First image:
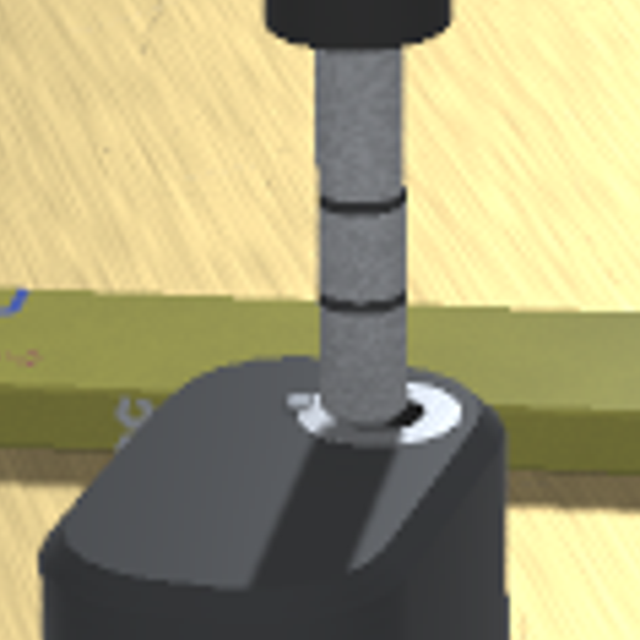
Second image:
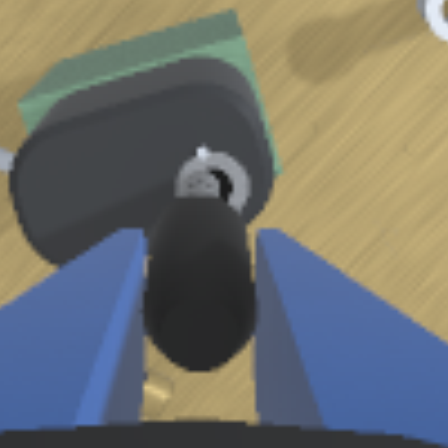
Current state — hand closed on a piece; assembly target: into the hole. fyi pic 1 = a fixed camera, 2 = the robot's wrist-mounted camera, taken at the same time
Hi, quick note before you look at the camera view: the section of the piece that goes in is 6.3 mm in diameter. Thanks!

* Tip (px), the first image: (364, 415)
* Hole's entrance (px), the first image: (380, 413)
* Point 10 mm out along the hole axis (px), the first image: (377, 284)
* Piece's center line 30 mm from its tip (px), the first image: (358, 20)
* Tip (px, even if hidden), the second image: (200, 188)
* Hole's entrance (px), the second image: (212, 187)
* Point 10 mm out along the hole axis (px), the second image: (213, 202)
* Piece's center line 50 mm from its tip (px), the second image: (199, 287)
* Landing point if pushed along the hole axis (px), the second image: (200, 187)
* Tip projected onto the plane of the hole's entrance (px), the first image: (364, 422)
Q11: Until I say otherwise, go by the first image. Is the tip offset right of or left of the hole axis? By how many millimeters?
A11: Left, 1.1 mm
